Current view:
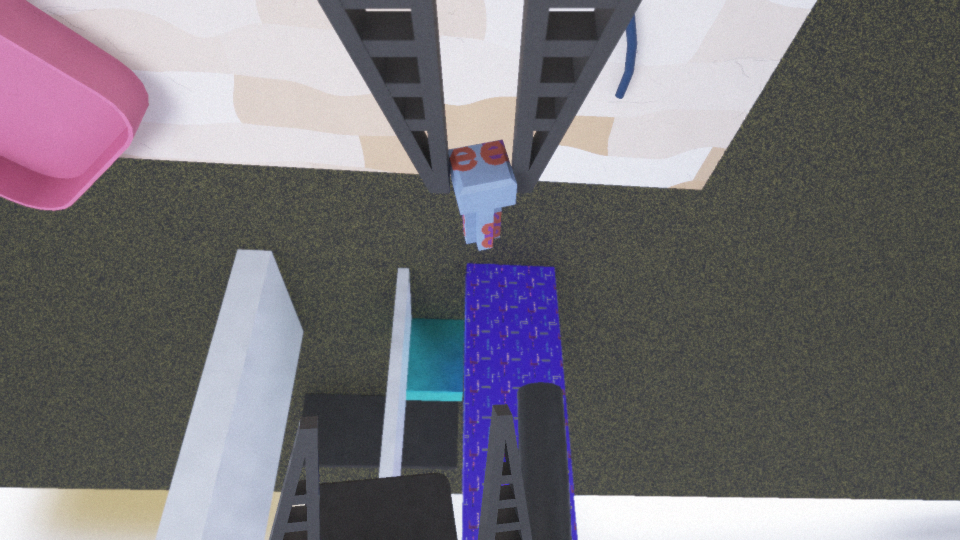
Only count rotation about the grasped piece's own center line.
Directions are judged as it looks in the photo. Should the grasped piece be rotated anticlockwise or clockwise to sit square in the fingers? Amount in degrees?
13° clockwise
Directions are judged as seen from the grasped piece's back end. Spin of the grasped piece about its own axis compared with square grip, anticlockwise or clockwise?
anticlockwise
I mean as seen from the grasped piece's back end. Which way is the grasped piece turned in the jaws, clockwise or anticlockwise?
anticlockwise
